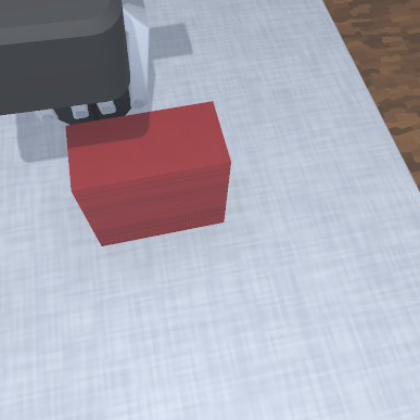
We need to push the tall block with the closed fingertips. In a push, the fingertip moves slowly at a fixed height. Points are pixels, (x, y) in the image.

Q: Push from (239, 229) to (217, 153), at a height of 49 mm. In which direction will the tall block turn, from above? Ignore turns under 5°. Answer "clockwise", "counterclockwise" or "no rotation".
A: counterclockwise
